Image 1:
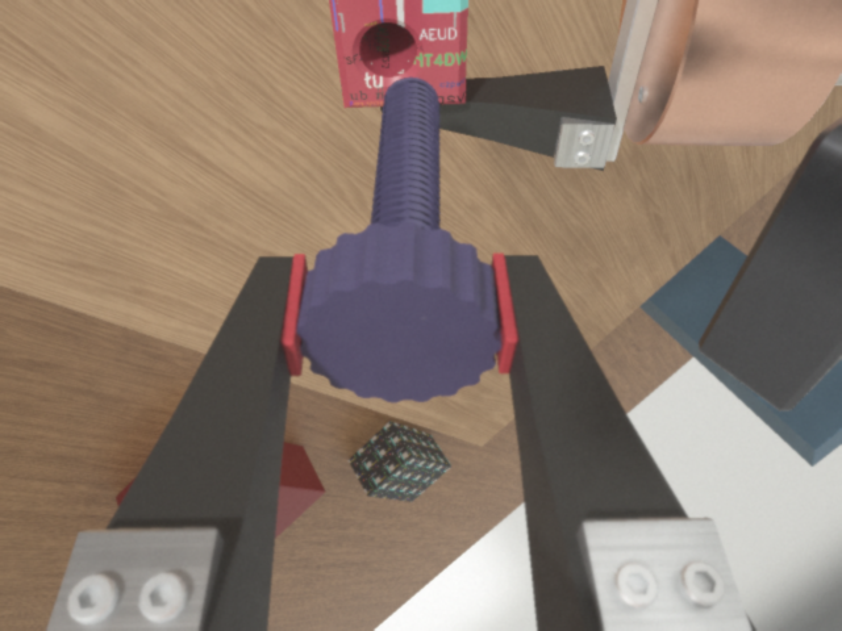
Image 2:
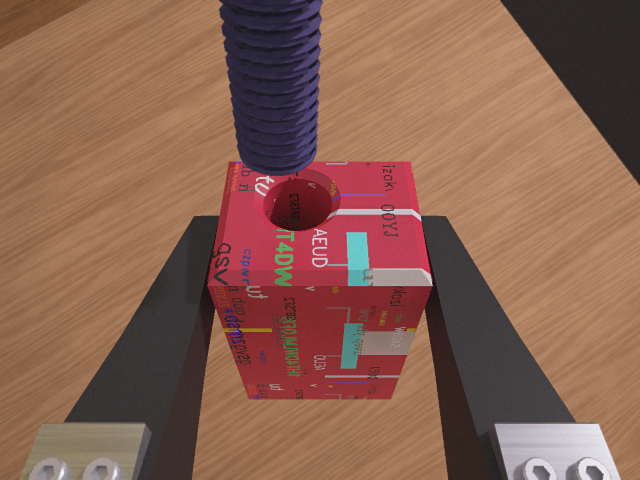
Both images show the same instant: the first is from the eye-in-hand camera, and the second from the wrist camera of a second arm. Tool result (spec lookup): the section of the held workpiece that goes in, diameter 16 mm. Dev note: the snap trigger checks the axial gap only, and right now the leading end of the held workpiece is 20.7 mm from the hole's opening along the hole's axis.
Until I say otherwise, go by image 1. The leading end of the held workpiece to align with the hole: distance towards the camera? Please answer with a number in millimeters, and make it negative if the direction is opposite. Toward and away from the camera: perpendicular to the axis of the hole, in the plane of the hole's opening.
+2.6

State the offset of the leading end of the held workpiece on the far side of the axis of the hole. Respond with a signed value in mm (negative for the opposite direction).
+2.6

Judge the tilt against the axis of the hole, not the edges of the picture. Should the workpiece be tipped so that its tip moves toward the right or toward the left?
Its tip should move toward the left.

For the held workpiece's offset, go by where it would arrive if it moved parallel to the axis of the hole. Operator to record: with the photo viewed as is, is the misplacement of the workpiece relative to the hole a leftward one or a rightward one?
Rightward

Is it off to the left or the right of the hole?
right

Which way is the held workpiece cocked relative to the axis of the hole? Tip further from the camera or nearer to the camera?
further

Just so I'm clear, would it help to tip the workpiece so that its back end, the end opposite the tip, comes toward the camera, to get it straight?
No
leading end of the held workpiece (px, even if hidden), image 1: (411, 102)
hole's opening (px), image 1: (388, 54)
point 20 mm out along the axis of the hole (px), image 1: (387, 92)
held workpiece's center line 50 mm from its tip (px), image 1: (405, 222)
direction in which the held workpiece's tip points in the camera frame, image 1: [0.02, -0.77, 0.64]
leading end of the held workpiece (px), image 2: (277, 151)
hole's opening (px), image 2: (297, 198)
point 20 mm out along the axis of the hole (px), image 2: (293, 133)
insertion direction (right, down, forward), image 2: [0.00, 0.61, 0.79]
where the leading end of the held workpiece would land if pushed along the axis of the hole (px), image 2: (284, 218)
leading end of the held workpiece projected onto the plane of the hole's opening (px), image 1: (410, 62)
